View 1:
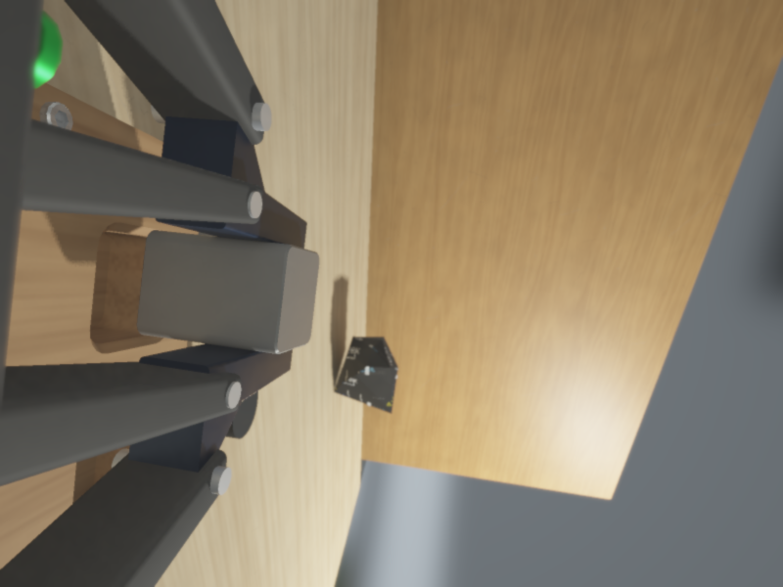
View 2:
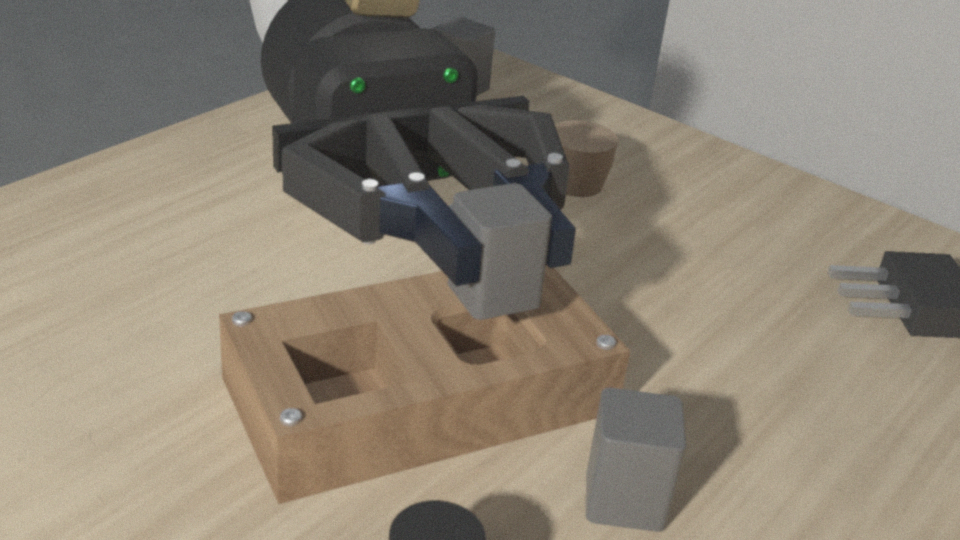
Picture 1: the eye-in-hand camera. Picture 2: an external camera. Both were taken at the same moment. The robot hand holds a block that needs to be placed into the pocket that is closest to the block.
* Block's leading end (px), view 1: [172, 283]
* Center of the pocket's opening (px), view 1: [139, 288]
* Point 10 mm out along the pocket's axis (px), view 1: [177, 292]
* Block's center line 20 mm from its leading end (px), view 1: [252, 293]
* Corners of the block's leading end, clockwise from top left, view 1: [146, 230], [203, 241], [193, 326], [135, 333]
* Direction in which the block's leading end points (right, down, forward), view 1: [-0.98, -0.12, 0.14]
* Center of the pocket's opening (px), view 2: [488, 329]
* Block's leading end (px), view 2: [493, 294]
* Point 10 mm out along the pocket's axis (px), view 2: [491, 303]
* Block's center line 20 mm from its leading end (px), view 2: [499, 238]
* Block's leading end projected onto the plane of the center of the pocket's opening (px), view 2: [490, 322]
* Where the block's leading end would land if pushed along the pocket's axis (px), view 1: [131, 278]

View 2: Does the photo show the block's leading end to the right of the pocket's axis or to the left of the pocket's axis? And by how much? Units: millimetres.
0.5 mm right

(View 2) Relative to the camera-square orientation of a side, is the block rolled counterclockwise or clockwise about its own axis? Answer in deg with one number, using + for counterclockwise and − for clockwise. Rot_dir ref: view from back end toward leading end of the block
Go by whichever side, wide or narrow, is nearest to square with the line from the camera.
29

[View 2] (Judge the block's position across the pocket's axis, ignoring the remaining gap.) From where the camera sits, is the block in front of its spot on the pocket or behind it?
behind

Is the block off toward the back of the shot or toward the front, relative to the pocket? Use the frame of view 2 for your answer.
Toward the back
